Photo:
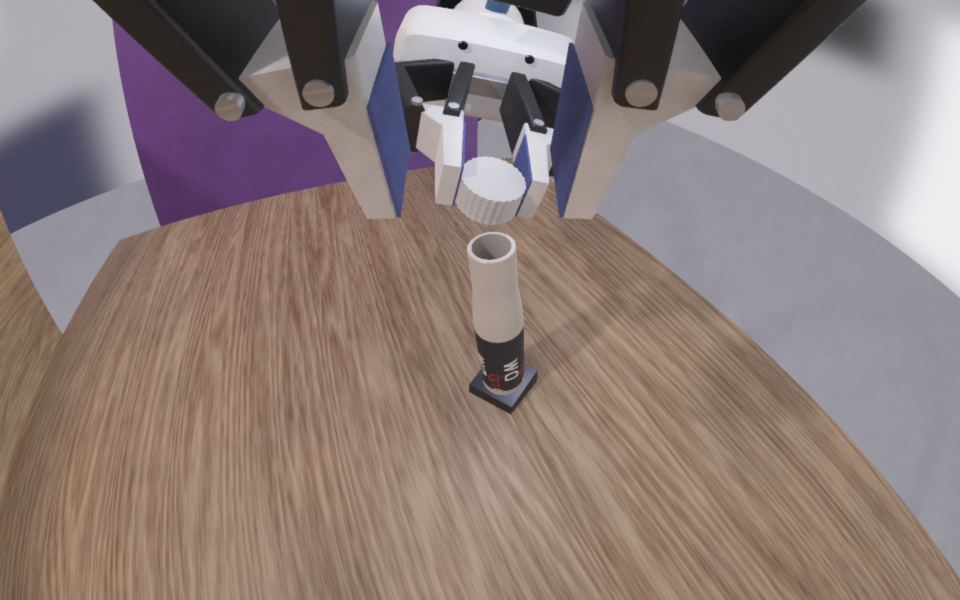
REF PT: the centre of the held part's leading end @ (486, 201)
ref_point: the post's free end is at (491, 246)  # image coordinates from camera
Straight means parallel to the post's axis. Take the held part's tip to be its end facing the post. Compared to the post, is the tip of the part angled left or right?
Left.
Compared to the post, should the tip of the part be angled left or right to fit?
Right.
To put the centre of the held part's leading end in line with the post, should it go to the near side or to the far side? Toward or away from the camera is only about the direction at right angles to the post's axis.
near side
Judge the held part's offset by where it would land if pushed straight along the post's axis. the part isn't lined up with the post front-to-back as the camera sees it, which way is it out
back, away from the camera
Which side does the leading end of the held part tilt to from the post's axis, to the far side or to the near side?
far side
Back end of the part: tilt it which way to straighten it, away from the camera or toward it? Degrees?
Away from the camera, 13°
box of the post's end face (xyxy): [466, 231, 515, 262]
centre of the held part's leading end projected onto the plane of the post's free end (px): (487, 211)
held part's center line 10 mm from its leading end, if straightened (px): (483, 179)
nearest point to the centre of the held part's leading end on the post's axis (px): (490, 236)
